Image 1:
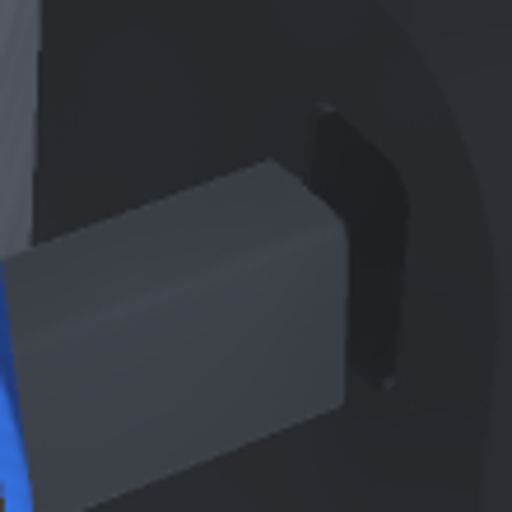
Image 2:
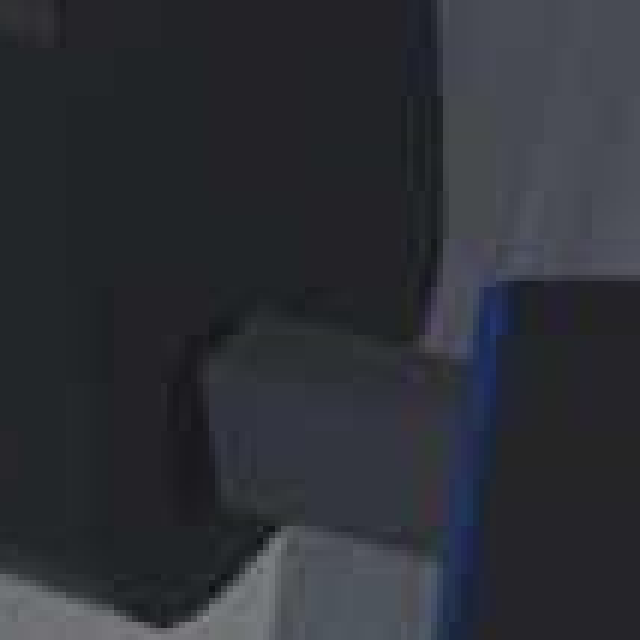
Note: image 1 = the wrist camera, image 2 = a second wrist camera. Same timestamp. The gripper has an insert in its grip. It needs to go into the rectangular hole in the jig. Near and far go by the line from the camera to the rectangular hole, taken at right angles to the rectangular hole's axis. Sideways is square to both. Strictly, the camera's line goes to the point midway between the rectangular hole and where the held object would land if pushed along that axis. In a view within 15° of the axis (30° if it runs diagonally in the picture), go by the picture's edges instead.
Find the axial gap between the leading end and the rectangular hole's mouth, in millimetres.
1 mm
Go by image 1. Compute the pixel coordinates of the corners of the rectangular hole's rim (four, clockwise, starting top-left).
(312, 96), (407, 181), (388, 398), (297, 307)
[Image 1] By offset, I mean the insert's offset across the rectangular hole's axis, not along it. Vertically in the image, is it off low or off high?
Low
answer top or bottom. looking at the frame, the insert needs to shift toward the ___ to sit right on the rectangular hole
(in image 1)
top
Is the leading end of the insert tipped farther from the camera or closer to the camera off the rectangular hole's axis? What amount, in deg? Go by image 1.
Closer, 2 degrees
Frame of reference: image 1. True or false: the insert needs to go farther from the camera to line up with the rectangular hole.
False
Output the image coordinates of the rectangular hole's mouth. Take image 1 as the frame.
(350, 246)
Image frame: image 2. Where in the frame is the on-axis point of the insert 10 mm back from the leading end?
(421, 454)
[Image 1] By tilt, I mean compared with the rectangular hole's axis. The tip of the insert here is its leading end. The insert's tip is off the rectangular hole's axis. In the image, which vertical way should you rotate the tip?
Down
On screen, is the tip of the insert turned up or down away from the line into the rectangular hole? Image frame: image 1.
up
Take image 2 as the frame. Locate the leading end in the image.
(236, 407)
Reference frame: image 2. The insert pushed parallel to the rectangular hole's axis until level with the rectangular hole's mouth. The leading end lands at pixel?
(209, 398)
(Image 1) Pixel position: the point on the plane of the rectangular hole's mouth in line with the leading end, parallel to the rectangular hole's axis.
(348, 269)
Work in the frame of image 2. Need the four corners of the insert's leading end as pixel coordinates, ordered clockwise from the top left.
(194, 361), (256, 303), (276, 450), (216, 511)
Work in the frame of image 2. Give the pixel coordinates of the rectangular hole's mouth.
(211, 415)
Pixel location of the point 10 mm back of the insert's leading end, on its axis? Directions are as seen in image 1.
(69, 373)
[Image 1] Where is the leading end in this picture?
(313, 279)
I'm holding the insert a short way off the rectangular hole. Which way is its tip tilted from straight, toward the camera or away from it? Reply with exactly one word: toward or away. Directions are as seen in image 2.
away
